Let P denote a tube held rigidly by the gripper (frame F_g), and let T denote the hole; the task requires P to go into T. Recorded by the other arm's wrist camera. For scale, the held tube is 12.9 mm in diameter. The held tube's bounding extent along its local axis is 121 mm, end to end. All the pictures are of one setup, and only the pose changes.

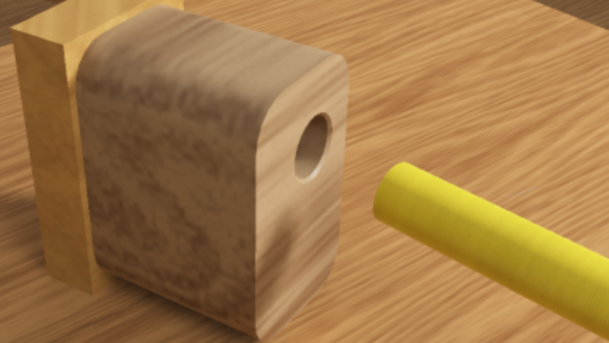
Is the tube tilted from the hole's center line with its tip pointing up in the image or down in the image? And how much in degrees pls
up, 7°

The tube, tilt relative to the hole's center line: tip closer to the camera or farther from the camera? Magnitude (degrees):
farther, 7°

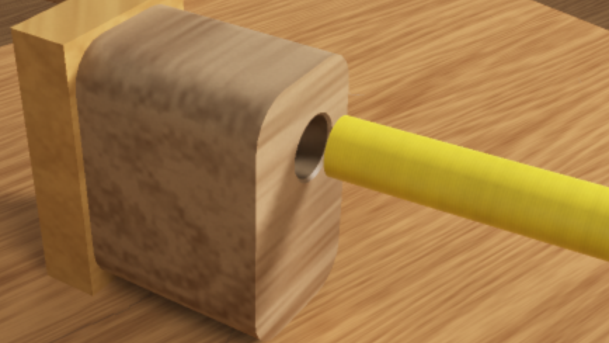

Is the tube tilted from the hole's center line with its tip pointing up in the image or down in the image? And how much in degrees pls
down, 2°

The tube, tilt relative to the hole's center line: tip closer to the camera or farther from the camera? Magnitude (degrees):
closer, 3°

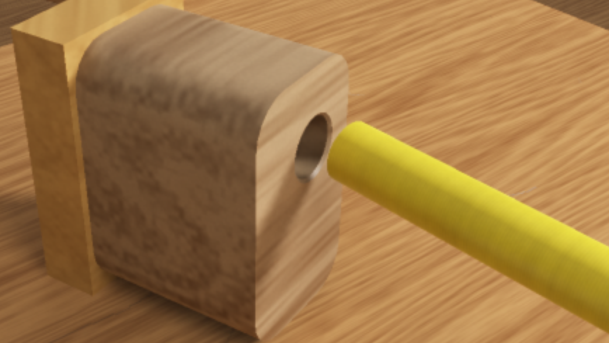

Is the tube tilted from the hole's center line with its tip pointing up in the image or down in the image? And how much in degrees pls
up, 8°

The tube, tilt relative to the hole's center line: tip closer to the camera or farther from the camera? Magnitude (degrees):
farther, 10°

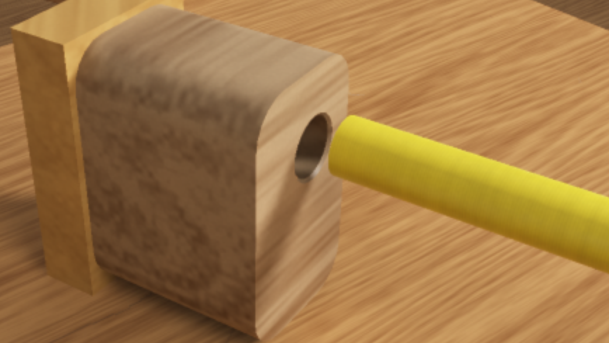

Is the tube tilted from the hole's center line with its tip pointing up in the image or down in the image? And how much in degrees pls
0°

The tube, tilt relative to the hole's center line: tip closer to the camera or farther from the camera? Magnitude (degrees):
0°
